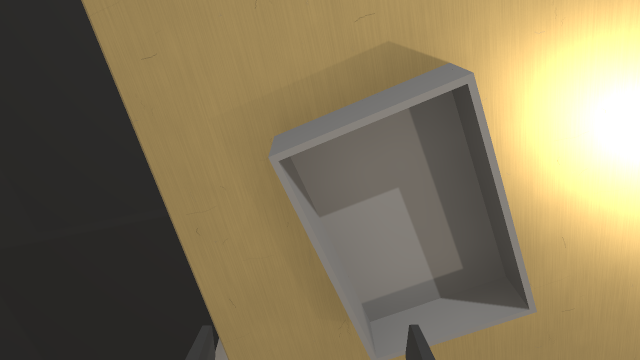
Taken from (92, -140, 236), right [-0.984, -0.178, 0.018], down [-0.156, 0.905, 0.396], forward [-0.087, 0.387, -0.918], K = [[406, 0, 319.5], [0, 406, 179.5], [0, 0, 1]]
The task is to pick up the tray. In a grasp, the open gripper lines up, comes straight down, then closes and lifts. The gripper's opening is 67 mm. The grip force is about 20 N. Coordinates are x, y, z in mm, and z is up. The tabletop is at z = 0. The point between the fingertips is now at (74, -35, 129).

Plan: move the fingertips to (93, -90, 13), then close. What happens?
A finger hits the tray on the way in.

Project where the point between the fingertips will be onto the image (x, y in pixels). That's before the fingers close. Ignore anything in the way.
(293, 101)

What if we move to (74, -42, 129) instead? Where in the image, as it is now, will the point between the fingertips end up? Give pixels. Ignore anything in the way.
(314, 323)

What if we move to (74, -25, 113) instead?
(306, 327)

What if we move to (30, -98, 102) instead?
(461, 165)

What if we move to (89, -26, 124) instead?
(267, 342)

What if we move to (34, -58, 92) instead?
(416, 242)

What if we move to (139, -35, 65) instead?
(178, 221)
